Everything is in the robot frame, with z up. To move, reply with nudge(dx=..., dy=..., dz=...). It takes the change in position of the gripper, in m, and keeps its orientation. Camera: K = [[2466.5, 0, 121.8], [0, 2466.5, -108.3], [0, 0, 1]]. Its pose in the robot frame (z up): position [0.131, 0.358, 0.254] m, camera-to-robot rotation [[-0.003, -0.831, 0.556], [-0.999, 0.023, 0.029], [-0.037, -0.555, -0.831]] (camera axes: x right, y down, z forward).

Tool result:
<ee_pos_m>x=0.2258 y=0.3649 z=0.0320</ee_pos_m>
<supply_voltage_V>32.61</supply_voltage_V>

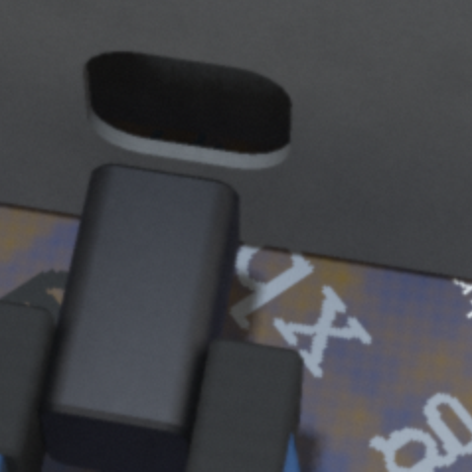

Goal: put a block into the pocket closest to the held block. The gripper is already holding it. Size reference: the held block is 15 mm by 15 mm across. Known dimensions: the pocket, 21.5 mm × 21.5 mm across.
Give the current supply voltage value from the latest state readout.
32.61 V
